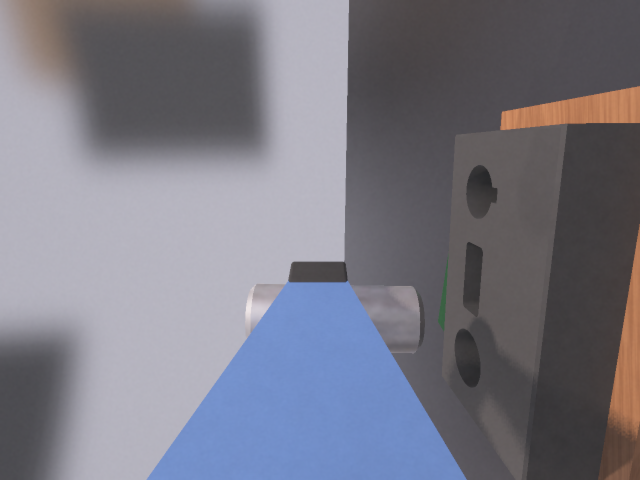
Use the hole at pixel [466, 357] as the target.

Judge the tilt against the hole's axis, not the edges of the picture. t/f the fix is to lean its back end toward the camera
true
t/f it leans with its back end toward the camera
false
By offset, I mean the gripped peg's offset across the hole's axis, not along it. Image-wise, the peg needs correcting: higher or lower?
Lower
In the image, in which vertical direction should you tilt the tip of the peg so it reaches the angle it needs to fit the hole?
Up
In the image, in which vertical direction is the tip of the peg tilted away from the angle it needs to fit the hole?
Down
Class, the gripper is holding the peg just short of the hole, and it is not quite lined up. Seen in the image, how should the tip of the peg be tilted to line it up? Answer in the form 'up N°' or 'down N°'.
up 4.3°
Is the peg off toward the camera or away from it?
toward
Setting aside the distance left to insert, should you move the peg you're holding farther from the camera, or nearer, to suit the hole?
Farther
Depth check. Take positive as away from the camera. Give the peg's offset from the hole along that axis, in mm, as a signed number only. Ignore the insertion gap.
-26.4
